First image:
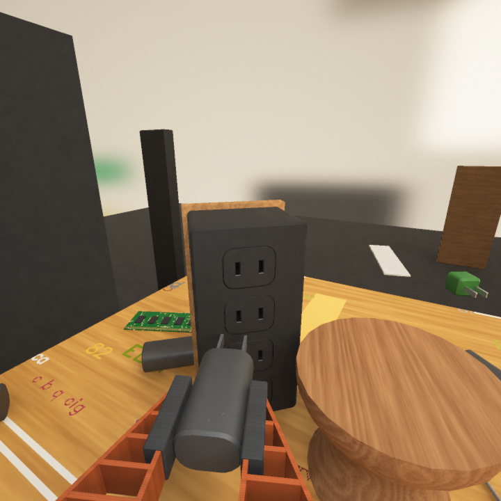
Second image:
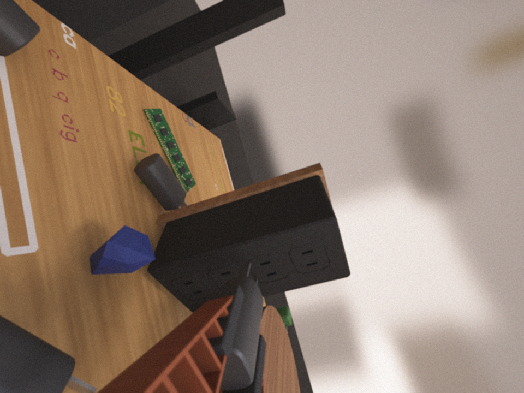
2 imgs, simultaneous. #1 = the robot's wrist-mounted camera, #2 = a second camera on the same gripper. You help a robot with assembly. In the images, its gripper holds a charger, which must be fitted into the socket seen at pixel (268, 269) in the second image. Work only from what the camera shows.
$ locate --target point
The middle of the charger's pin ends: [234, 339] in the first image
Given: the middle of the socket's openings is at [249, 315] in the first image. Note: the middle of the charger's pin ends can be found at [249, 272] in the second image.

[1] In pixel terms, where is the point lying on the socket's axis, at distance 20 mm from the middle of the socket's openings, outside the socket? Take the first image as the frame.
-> [259, 336]
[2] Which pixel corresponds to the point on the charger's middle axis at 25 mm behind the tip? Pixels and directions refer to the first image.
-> [226, 373]
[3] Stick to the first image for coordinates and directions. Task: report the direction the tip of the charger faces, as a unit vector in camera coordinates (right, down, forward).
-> [0.10, -0.34, 0.93]
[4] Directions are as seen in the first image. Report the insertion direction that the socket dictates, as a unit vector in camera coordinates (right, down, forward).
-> [-0.23, -0.32, 0.92]
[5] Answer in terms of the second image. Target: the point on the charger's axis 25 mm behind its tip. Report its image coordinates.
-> [242, 301]
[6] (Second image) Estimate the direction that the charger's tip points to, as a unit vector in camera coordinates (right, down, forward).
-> [0.10, -0.34, 0.93]
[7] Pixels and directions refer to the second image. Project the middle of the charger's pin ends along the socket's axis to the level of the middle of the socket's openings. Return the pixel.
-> [249, 263]
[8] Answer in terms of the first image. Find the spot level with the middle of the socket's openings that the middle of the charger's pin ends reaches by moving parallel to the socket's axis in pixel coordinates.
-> [232, 331]
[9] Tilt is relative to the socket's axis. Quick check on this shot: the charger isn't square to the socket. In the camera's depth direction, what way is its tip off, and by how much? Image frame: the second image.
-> Away from the camera, 17°
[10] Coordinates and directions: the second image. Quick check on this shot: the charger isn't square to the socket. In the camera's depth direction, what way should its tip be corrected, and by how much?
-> Toward the camera, 17°
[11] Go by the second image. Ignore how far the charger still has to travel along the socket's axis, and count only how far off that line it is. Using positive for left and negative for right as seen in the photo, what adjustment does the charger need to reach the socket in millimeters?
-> -12.2 mm
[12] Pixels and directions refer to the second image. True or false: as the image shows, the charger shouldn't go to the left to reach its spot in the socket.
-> True
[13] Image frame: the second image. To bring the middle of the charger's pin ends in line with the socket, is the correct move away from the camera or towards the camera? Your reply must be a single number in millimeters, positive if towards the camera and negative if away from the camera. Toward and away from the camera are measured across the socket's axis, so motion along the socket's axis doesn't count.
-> -6.6
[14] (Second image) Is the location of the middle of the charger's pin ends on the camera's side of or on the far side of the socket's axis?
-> camera's side
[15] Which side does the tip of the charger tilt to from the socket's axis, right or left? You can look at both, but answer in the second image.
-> right
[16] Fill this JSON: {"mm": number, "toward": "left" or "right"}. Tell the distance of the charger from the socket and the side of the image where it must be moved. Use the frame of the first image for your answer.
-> {"mm": 12.5, "toward": "right"}
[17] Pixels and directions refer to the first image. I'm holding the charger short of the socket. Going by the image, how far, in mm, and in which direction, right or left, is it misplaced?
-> 12.5 mm, left
